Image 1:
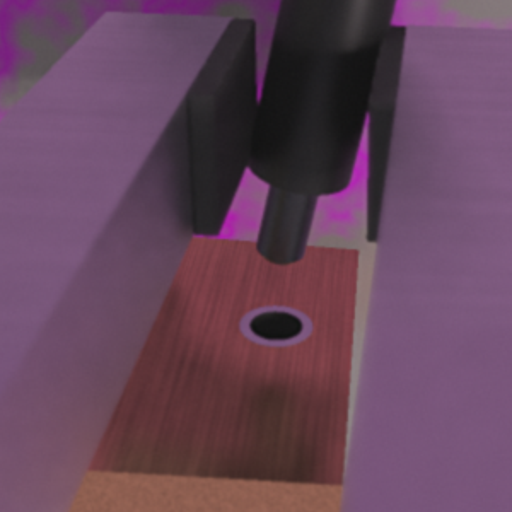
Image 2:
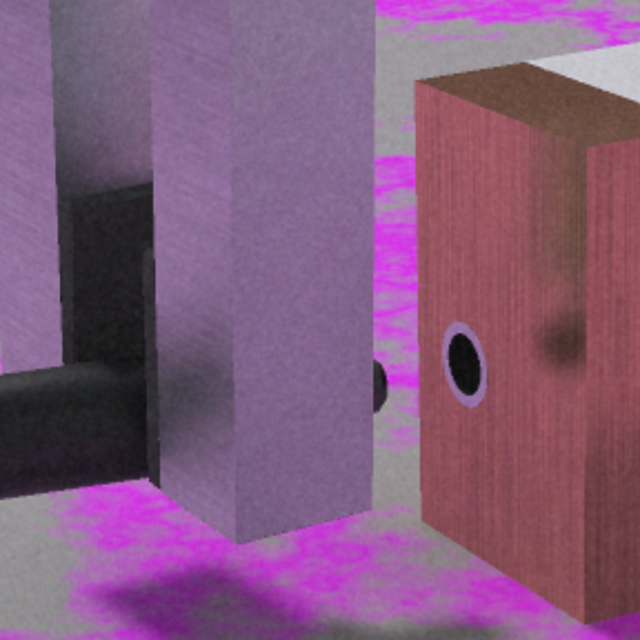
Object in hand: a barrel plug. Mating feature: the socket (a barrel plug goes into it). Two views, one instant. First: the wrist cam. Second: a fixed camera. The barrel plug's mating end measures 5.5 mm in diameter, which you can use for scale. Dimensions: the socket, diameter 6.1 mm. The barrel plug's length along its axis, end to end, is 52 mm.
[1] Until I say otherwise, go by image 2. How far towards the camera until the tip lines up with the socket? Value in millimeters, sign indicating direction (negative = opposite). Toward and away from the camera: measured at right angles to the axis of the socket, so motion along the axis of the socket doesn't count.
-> -0.2
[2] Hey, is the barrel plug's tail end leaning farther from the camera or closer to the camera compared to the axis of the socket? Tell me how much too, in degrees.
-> farther, 7.5°
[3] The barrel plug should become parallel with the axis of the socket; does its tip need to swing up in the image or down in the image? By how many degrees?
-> up, 3.3°
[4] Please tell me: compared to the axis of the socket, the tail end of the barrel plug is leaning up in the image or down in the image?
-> up
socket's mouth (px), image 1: (276, 326)
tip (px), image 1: (278, 255)
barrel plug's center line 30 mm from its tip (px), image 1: (337, 5)
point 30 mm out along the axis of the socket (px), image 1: (292, 82)
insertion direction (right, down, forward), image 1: [-0.12, 0.91, 0.39]
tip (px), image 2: (380, 382)
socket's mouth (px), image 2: (464, 364)
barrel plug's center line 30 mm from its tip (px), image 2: (73, 426)
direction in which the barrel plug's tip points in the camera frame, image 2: [0.97, -0.14, 0.21]
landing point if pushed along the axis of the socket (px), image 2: (466, 365)
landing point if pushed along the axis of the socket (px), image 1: (274, 325)
